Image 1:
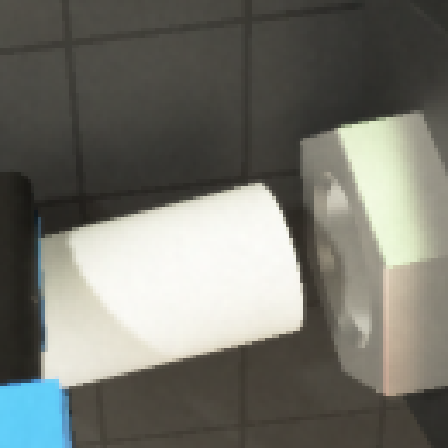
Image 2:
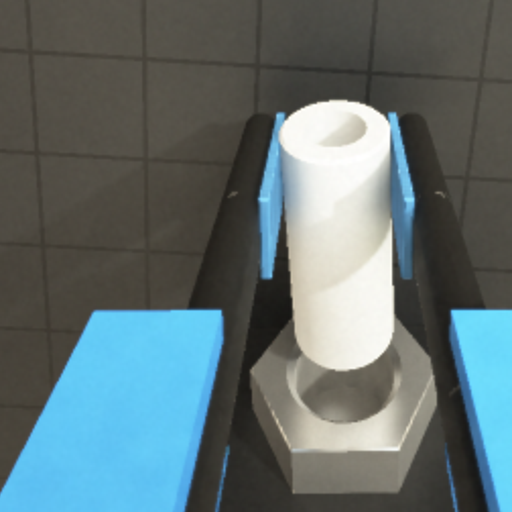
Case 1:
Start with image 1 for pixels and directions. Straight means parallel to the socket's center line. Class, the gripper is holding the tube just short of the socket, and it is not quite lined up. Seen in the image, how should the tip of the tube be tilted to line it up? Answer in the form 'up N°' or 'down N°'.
down 3.0°

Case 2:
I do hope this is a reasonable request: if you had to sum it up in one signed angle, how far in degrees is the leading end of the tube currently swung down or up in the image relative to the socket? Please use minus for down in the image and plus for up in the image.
+3.0°

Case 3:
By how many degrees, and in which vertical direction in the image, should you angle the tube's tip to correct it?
3.0° down

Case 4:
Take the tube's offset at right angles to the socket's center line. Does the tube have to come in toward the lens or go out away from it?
in

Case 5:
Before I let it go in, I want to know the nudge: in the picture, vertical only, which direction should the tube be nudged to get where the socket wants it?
Down

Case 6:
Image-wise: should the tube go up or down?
Down

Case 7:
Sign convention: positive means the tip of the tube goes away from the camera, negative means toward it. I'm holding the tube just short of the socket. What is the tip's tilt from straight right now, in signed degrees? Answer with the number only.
2.0

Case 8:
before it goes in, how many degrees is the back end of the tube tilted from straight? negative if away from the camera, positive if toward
+2.0°
